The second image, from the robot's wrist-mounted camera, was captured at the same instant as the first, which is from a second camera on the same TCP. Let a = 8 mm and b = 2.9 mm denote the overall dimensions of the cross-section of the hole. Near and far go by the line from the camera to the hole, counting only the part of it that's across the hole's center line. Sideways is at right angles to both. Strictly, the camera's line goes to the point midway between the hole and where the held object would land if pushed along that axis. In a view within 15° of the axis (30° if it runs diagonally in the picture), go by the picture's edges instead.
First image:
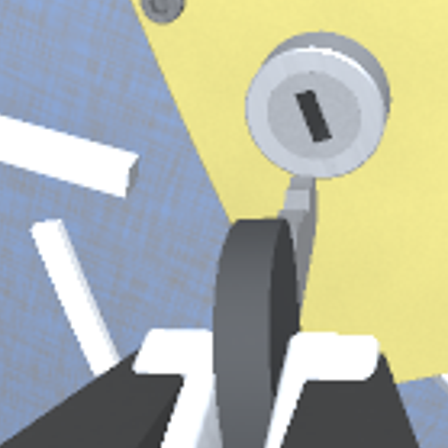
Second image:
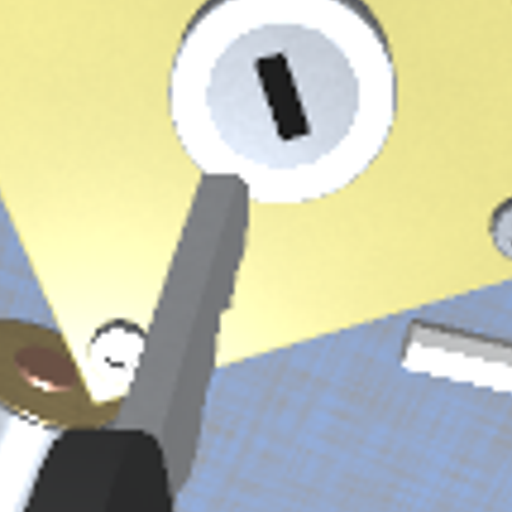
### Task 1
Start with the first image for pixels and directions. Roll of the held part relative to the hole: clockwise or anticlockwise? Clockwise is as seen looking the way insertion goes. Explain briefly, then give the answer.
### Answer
Across its tip, its midline runs from [294, 190] to [316, 189]
Matched to the hole, that would run from [295, 193] to [316, 186]
So it's rolled about 17° clockwise
Final answer: Clockwise
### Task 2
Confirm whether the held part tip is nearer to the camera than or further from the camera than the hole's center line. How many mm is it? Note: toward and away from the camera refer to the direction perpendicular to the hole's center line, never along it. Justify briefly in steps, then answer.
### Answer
The first image: tip at [305, 190], hole at [313, 116]
The second image: tip at [231, 198], hole at [282, 97]
Let g be the gap along the axis, d the offset away from the first image's camera, and s the offset to the right in the first image
s ≈ 2.7 mm
In the first image it looks 8.3 mm out along the axis: 0.44 g + 0.9 d - 0.02 s = 8.3
In the second image it looks 7.5 mm out along the axis: 0.27 g - 0.9 d - 0.33 s = 7.5
Solving: g = 23.6 mm, d = -2.2 mm
Final answer: Nearer, 2.2 mm
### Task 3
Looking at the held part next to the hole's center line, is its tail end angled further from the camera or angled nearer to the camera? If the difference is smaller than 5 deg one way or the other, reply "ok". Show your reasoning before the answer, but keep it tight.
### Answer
If it were straight, the held part would be seen about 31° from end-on
It's seen about 18° from end-on
Its tail end leans 31 - 18 = 13° nearer to the camera, so its tip points further from the camera
Final answer: Nearer
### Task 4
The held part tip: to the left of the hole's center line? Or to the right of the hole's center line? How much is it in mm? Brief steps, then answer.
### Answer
Tip at [305, 190], hole at [313, 116]
Gap along the axis ≈ 23.4 mm
Pushed straight in, it lands at [336, 111]
Its miss has a component of 19.3 px to the right
Scale that way ≈ 7.02 px/mm
Offset = 19.3 / 7.02 = 2.7 mm
Final answer: Right, 2.7 mm
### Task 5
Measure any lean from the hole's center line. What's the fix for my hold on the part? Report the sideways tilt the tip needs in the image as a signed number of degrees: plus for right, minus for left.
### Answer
2°
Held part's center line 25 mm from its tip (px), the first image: [284, 272]
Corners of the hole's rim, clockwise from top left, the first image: [294, 94], [313, 88], [332, 138], [314, 143]
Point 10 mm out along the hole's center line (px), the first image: [299, 146]
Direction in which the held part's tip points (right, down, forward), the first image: [-0.08, -0.30, 0.95]
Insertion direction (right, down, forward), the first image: [0.04, -0.48, 0.88]
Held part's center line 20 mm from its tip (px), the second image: [178, 371]
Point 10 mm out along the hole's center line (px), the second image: [280, 130]
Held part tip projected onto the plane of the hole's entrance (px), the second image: [244, 107]
